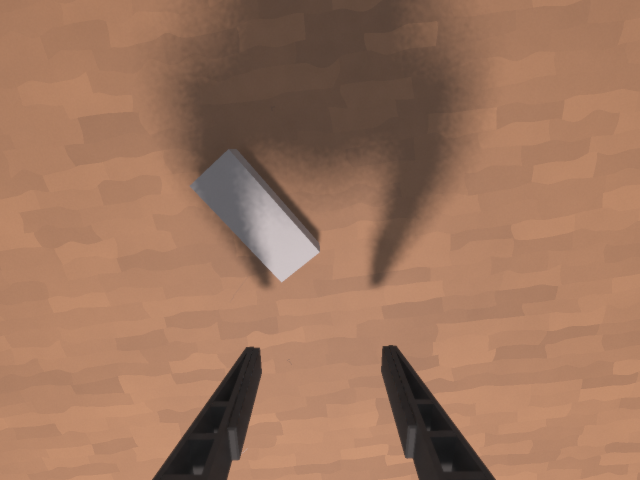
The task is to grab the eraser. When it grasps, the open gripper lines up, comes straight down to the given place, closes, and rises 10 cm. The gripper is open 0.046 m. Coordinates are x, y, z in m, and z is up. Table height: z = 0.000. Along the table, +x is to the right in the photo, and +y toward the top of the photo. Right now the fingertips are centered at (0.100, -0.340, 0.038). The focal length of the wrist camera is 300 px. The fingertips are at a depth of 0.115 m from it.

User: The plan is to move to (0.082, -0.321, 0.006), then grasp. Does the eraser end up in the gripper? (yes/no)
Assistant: no

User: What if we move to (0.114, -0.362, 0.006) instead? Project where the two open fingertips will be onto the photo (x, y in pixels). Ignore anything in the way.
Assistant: (302, 353) and (392, 352)

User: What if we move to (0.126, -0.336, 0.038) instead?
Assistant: (329, 351) and (450, 349)
